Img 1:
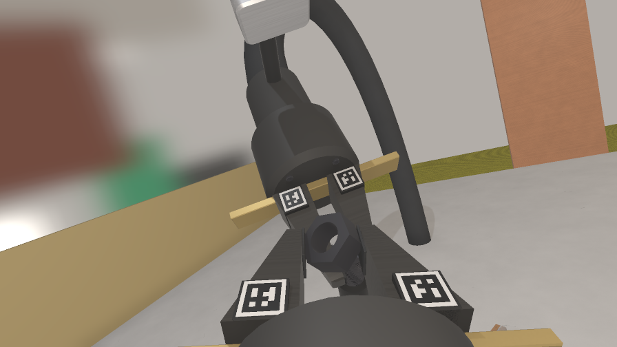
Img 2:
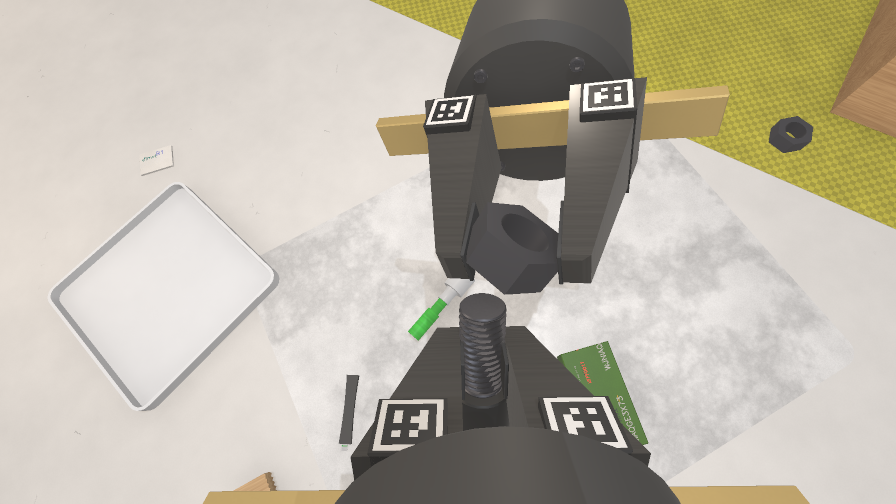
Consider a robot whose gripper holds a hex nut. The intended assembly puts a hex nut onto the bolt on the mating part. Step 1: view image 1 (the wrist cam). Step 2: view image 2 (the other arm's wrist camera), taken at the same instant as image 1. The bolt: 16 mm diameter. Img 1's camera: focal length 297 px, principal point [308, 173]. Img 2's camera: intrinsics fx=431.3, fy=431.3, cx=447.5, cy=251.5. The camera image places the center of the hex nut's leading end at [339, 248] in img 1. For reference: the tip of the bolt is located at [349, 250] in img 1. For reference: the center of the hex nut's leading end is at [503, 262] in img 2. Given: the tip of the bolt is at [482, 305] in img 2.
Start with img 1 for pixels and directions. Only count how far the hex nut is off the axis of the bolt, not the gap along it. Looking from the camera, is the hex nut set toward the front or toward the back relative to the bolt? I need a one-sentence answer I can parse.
It is set toward the front.

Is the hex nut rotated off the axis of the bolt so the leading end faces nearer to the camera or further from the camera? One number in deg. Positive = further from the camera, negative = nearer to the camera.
-3.5

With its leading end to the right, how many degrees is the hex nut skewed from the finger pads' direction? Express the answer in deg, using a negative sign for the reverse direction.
34.8

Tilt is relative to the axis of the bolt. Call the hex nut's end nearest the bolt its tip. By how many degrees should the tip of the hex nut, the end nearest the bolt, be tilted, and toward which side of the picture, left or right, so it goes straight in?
28.1° to the left

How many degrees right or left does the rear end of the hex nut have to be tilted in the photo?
28.1° right.

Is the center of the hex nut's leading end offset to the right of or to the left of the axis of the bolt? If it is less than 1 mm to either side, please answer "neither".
Left

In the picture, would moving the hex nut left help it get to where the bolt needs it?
No

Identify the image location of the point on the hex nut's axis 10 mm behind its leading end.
[328, 240]

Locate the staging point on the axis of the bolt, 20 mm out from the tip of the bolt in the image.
[347, 233]

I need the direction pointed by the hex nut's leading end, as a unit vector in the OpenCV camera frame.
[0.61, 0.54, 0.58]

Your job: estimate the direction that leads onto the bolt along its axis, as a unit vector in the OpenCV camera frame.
[0.16, 0.65, 0.74]

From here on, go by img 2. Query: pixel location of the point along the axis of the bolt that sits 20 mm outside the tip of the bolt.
[483, 252]

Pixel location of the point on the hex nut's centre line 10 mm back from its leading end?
[519, 240]

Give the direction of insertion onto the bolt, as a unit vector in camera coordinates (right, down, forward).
[0.03, 0.87, 0.49]

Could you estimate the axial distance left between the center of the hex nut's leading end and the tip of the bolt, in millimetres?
14 mm

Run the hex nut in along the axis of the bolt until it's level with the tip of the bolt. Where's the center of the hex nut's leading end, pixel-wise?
[501, 299]

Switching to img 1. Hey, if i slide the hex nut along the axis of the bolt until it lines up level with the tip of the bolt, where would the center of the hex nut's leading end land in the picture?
[341, 259]
